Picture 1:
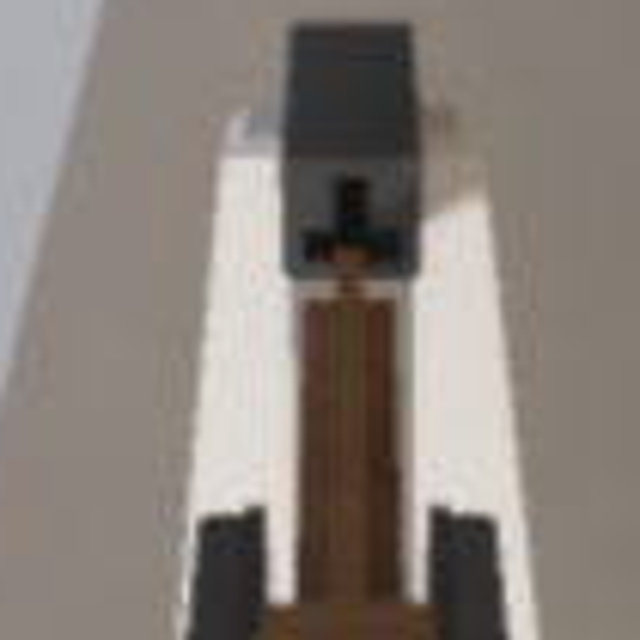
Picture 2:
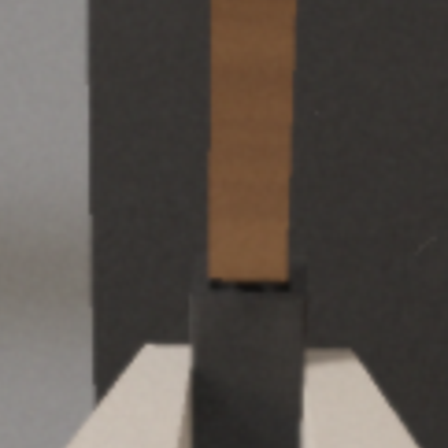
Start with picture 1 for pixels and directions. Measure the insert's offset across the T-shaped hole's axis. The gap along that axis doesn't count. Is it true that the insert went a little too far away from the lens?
Yes
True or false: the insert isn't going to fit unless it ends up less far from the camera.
True
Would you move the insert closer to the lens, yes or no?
Yes
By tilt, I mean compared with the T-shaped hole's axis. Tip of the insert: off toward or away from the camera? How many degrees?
Toward, 3°
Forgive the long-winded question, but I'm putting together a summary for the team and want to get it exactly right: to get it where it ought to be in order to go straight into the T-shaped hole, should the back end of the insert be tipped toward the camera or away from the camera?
Toward
